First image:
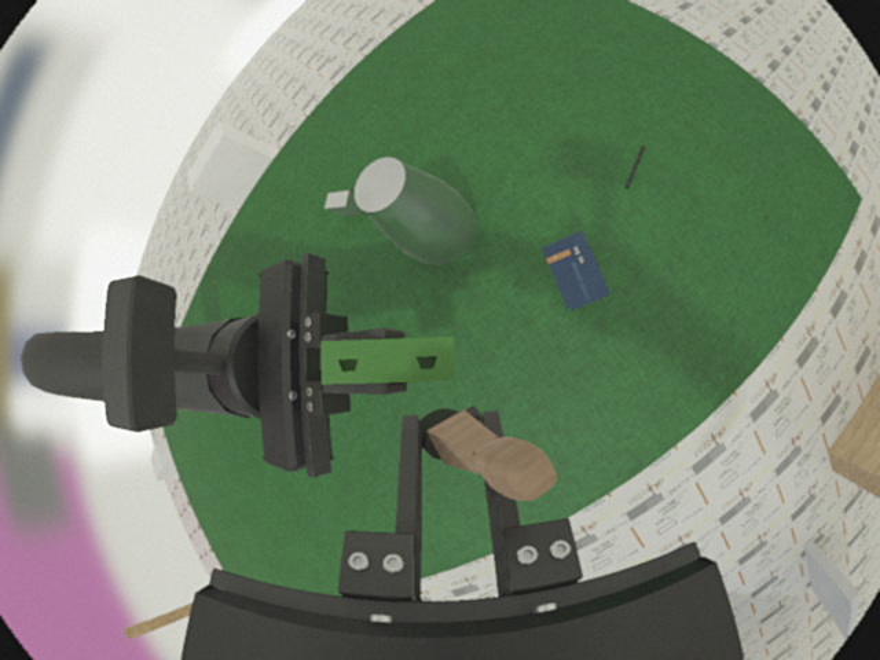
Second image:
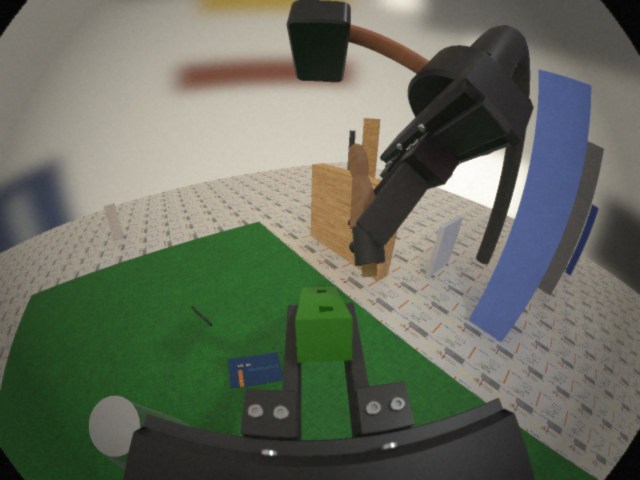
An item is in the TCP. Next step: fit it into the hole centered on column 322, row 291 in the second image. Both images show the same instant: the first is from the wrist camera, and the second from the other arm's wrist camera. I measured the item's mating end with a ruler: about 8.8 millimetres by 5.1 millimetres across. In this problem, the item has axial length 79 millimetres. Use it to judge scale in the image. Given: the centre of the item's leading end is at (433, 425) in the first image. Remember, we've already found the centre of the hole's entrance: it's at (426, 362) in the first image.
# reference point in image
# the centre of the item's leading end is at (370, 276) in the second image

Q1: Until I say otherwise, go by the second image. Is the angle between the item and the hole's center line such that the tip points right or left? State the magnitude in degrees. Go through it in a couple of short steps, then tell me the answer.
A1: Tip at (370, 276)
50 mm back along its center line: (361, 188)
If it were straight, that would be at (367, 183)
The difference has a component of 4.6 px left
At about 1.77 px/mm, that's 4.6 / 1.77 = 2.6 mm
Its rear end leans asin(2.6 / 50) = 3° that way, so its tip points right
Answer: Right, 3°

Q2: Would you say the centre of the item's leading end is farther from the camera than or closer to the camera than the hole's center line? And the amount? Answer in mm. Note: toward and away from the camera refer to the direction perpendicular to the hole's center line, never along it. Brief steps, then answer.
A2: Tip at (370, 276), hole at (322, 291)
Gap along the axis ≈ 6.4 mm
Pushed straight in, it lands at (371, 288)
Its miss has a component of 1.9 px farther from the camera
Scale that way ≈ 0.37 px/mm
Offset = 1.9 / 0.37 = 5.1 mm
Answer: Farther, 5.1 mm

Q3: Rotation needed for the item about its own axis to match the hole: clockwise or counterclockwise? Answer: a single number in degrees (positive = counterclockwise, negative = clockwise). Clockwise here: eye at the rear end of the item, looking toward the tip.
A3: -24

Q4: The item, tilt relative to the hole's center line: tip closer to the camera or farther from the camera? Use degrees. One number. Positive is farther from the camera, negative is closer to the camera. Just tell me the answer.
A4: -9
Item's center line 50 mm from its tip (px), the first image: (480, 450)
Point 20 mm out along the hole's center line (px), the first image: (430, 361)
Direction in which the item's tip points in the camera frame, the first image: [-0.24, 0.14, 0.96]
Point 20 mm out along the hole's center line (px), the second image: (321, 252)
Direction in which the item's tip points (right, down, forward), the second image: [0.06, 0.98, -0.18]
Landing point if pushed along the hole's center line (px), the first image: (432, 423)

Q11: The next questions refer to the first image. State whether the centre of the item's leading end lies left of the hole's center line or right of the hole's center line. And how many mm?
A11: Right, 2.3 mm

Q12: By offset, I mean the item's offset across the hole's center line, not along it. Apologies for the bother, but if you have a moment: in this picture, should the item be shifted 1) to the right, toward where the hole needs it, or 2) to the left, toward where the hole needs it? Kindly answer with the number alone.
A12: 2
